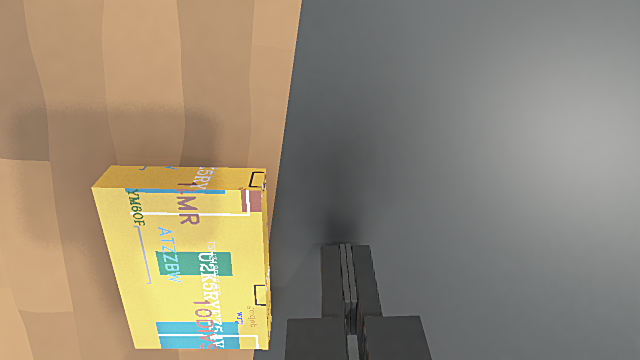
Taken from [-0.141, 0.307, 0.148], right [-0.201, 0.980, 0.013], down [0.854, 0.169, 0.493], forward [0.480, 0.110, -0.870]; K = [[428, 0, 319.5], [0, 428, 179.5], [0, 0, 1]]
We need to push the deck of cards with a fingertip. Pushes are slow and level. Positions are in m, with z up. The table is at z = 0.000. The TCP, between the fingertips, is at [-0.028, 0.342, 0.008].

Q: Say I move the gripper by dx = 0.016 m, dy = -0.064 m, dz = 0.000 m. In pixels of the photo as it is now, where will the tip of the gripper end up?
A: [188, 265]

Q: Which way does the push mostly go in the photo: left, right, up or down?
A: left

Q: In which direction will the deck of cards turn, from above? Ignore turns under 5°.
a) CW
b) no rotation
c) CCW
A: b
